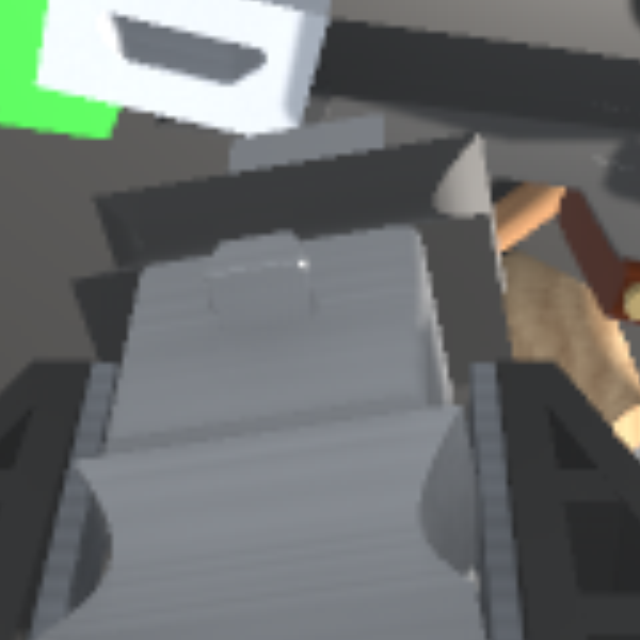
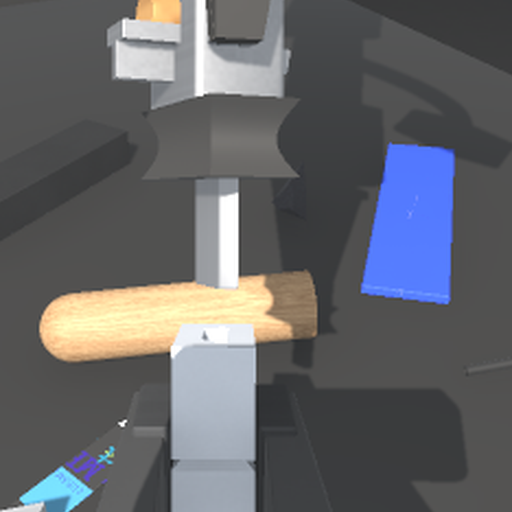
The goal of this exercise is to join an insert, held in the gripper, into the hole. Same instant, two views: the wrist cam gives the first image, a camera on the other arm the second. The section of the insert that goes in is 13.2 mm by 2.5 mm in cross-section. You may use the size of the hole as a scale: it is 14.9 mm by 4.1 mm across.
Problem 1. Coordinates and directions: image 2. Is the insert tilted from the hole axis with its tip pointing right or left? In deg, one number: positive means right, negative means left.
0
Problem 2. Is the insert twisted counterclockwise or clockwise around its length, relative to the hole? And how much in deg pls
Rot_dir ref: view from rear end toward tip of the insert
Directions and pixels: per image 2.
Counterclockwise, 26°
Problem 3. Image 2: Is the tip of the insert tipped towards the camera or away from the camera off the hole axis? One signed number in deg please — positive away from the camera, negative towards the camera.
0
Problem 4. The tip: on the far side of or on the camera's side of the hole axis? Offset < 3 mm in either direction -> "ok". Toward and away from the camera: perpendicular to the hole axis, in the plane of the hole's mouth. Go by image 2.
Camera's side
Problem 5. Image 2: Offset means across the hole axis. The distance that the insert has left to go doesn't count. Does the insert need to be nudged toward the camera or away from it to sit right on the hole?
Away from it
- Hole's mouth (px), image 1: (180, 52)
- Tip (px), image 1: (310, 137)
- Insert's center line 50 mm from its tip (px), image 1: (284, 540)
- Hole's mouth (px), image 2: (215, 334)
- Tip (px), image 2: (213, 285)
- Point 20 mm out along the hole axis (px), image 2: (216, 218)
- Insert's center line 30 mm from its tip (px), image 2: (214, 94)
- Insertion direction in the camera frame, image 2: [-0.01, 1.00, 0.02]
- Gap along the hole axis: 0.010 m
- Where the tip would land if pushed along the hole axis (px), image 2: (213, 347)
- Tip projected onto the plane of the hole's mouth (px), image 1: (313, 85)
